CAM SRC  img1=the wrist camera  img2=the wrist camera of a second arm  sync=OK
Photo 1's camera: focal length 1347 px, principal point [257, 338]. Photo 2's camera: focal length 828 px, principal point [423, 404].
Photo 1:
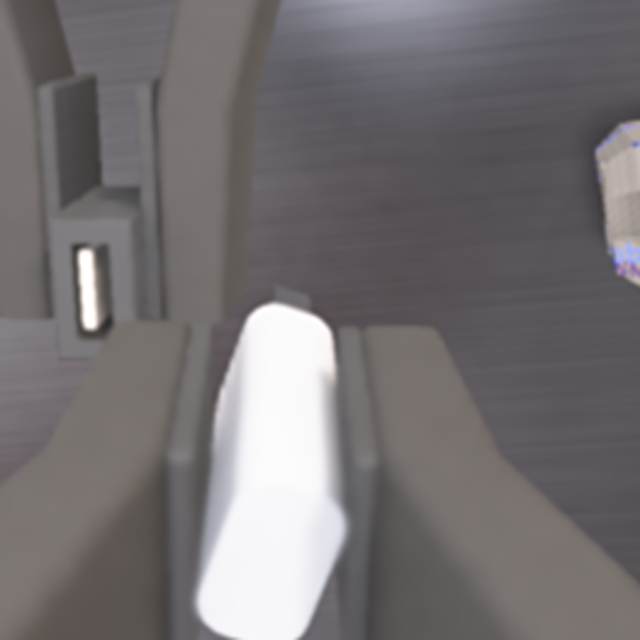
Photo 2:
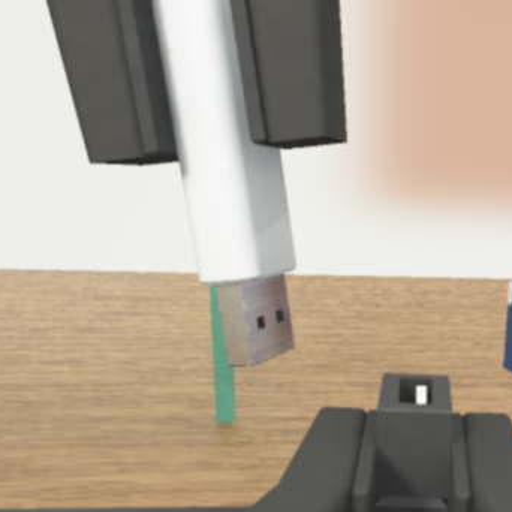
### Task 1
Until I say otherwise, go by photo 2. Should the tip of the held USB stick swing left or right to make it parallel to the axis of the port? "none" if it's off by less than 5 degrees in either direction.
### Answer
left
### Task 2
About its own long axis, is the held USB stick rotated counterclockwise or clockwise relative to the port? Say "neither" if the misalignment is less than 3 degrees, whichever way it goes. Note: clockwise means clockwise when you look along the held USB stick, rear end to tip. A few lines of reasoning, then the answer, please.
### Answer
Across its tip, its midline runs from [250, 357] to [276, 357]
Matched to the port, that would run from [248, 359] to [278, 355]
So it's rolled about 21° clockwise
Answer: clockwise
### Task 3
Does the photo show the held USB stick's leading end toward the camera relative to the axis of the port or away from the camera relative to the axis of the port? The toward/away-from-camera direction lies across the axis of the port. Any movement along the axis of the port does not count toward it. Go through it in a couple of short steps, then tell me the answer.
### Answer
Photo 2: tip at [263, 357], port at [415, 390]
Photo 1: tip at [275, 334], port at [93, 292]
Let g be the gap along the axis, d the offset away from photo 2's camera, and s the offset to the right in photo 2
s ≈ -22.4 mm
In photo 2 it looks 4.0 mm out along the axis: 0.96 g + 0.29 d + 0.03 s = 4.0
In photo 1 it looks 18.3 mm across the axis (down is positive): 0.8 d - 0.59 s = 18.3
Solving: g = 2.9 mm, d = 6.4 mm
Answer: away
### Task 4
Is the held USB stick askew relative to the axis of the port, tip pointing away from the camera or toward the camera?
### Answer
toward
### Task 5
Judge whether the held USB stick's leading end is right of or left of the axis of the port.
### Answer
left
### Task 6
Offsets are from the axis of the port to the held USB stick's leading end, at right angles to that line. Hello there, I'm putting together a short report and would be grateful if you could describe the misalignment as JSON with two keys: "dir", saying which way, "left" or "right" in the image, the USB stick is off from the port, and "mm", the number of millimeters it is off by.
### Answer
{"dir": "left", "mm": 22.4}
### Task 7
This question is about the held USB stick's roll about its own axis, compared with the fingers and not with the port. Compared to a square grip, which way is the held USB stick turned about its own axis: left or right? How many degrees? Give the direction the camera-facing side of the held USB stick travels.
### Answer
left, 18 degrees
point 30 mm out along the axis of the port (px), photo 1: [10, 369]
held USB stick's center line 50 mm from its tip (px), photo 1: [271, 542]
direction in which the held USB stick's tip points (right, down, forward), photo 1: [0.02, -0.35, 0.94]
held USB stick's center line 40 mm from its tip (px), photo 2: [218, 72]
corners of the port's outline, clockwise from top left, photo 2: [400, 377], [431, 378], [432, 404], [397, 402]
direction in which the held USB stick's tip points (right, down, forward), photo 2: [0.10, 0.96, 0.25]
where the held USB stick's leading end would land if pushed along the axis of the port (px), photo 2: [263, 376]
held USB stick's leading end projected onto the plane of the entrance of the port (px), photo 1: [279, 327]
